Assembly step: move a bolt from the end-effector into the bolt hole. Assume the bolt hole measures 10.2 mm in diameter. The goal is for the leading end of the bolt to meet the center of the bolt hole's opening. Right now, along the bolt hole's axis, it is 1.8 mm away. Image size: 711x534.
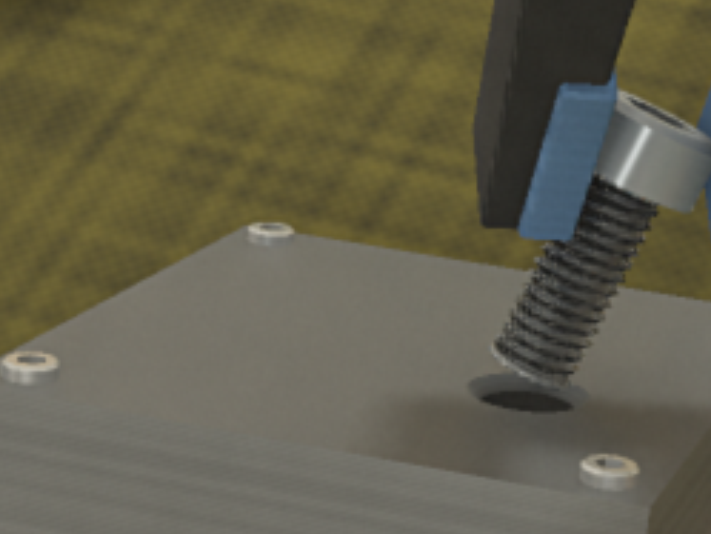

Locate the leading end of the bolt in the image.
(528, 369)
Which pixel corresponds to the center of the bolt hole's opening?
(528, 392)
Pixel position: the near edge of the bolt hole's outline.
(527, 406)
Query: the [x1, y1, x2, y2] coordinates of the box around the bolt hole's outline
[481, 377, 575, 407]
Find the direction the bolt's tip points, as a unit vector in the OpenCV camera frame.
[-0.46, 0.87, 0.15]
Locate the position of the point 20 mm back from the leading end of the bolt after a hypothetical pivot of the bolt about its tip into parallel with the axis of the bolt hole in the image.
(545, 191)
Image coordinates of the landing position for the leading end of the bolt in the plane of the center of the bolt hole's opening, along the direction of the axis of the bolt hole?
(526, 385)
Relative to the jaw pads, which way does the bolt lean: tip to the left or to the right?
Left
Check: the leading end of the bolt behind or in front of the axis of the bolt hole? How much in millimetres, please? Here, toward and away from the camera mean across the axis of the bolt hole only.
2.3 mm behind
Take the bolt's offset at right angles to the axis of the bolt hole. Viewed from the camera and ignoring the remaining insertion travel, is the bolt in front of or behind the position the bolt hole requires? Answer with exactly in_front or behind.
behind
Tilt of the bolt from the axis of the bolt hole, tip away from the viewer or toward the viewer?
Toward
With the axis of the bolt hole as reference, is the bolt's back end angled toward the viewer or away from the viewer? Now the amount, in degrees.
4° away
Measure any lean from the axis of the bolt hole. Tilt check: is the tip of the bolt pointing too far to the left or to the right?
left
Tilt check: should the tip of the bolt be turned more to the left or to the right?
right
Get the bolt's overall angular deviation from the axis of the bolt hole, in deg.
22
